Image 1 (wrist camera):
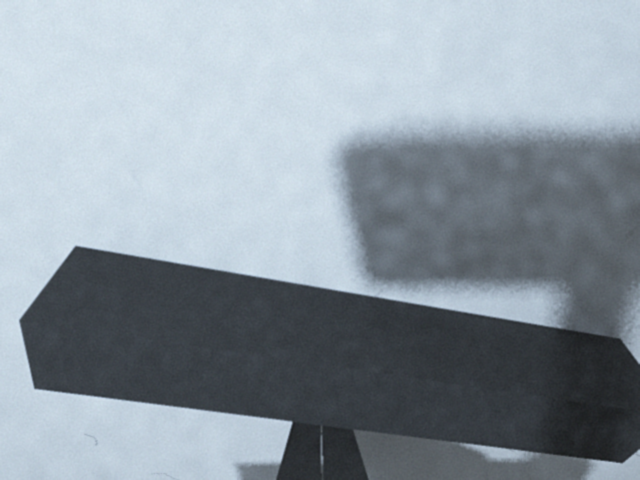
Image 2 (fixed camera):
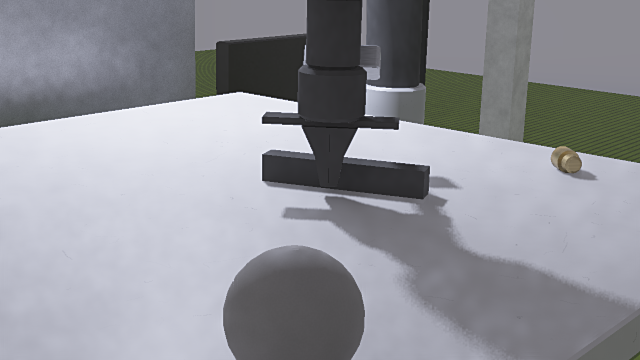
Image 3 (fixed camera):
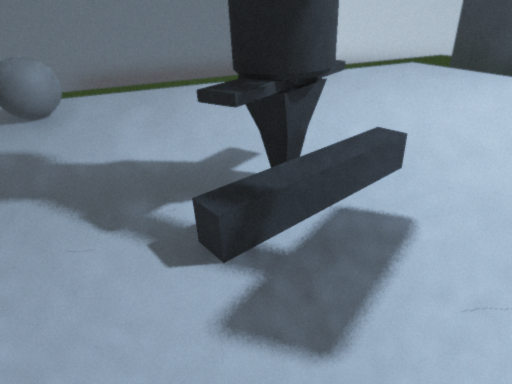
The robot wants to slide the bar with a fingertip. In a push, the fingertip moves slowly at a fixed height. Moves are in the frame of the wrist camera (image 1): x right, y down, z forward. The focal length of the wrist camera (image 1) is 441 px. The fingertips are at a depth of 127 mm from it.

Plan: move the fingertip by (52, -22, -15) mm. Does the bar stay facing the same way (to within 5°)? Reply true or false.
false

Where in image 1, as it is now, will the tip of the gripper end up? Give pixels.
(525, 353)

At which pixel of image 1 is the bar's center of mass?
(364, 360)

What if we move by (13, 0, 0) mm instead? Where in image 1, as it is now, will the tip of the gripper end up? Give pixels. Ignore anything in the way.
(367, 416)

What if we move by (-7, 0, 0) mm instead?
(295, 416)
